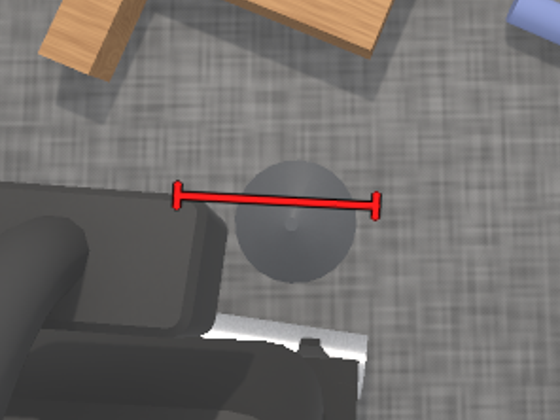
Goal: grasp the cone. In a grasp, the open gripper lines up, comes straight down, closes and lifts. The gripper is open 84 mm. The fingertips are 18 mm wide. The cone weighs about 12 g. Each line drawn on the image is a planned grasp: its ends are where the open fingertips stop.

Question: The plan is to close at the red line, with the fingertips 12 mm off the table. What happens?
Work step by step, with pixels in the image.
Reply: Open fingertips: (177, 195) and (375, 206)
Way in: clear.
The fingers overlap it by 4 mm from their tips.
They meet a corner or a slope.
That's too steep for friction to hold.
Answer: It slips out of the fingers as they lift.
